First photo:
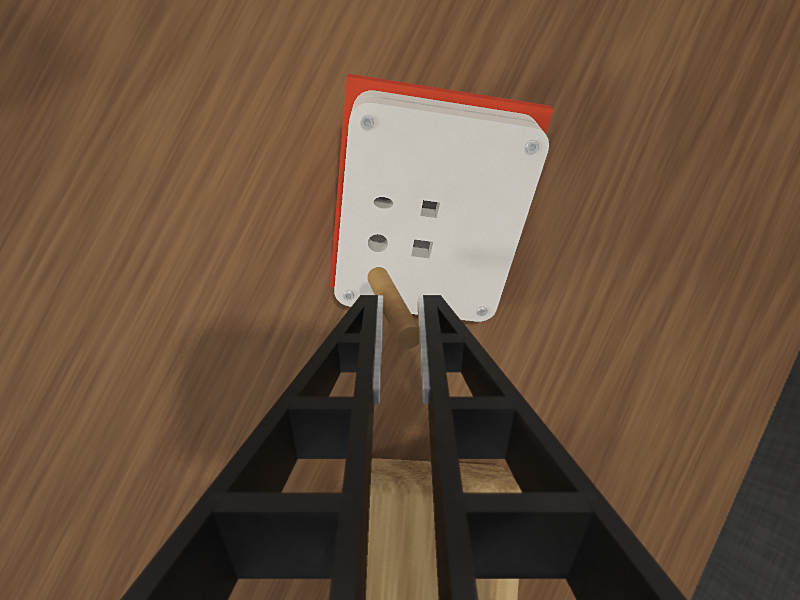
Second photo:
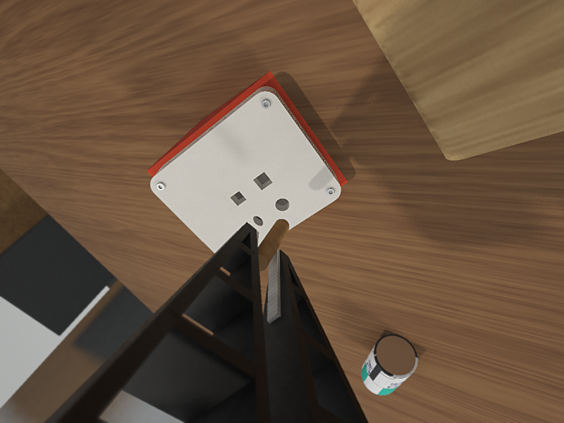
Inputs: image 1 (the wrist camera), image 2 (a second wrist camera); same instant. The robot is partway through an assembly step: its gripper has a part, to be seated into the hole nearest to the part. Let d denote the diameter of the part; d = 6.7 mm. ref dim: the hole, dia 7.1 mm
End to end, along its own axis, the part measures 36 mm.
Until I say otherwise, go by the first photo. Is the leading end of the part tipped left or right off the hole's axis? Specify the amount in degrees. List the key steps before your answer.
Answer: Leading end at [377, 276]
30 mm back along its center line: [404, 326]
If it were straight, that would be at [374, 336]
The difference has a component of 29.2 px right
At about 3.76 px/mm, that's 29.2 / 3.76 = 7.8 mm
Its rear end leans asin(7.8 / 30) = 15° that way, so its leading end points left
Final answer: left, 15°

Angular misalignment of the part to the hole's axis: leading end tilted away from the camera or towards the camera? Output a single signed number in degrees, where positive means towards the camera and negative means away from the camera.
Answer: -6

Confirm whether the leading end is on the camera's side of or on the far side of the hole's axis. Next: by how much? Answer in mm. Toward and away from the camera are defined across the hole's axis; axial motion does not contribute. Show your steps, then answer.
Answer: The first photo: leading end at [377, 276], hole at [377, 243]
The second photo: leading end at [282, 225], hole at [282, 204]
Let g be the gap along the axis, d the offset away from the first photo's camera, and s the offset to the right in the first photo
s ≈ 0.7 mm
In the first photo it looks 10.3 mm out along the axis: 0.48 g + 0.88 d = 10.3
In the second photo it looks 9.3 mm out along the axis: 0.44 g - 0.56 d - 0.7 s = 9.3
Solving: g = 21.9 mm, d = -0.3 mm
Final answer: camera's side, 0.3 mm

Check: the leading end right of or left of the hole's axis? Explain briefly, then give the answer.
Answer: Leading end at [377, 276], hole at [377, 243]
Gap along the axis ≈ 21.9 mm
Pushed straight in, it lands at [379, 243]
Its miss has a component of 1.9 px right
Scale that way ≈ 2.86 px/mm
Offset = 1.9 / 2.86 = 0.7 mm
Final answer: right
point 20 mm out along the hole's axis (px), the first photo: [375, 273]
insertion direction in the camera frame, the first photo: [0.00, -0.59, 0.81]
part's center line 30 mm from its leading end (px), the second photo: [263, 255]
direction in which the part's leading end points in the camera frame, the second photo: [0.24, -0.35, 0.91]
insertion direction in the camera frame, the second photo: [-0.01, -0.48, 0.88]
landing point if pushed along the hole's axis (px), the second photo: [281, 204]
